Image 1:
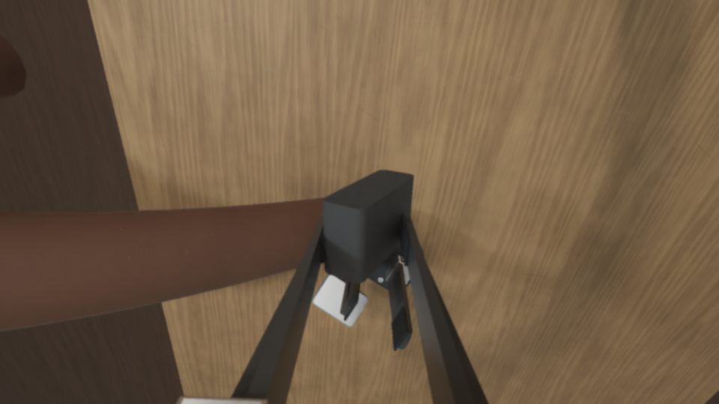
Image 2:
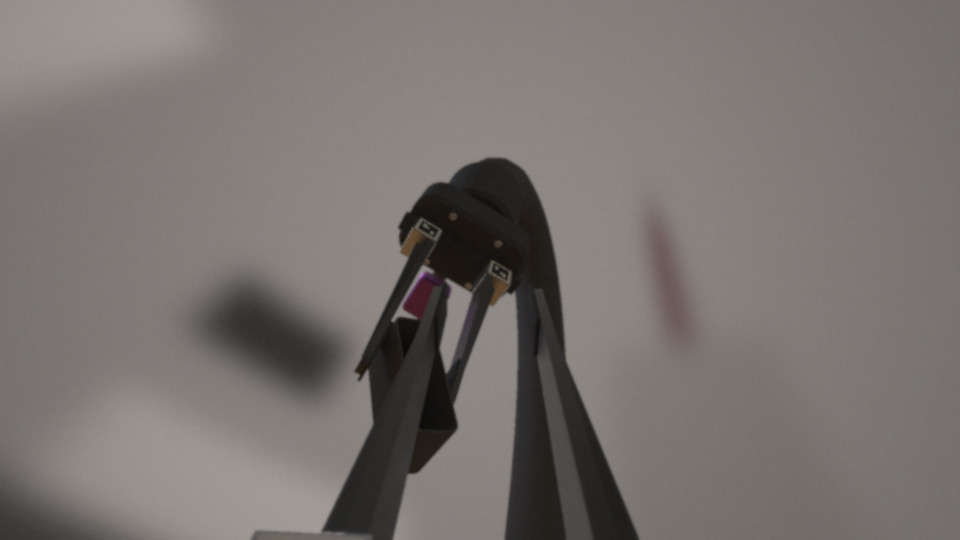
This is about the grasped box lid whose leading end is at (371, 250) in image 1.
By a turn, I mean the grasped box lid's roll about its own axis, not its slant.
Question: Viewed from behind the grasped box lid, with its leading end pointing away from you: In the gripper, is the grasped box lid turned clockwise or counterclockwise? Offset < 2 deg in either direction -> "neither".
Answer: Clockwise
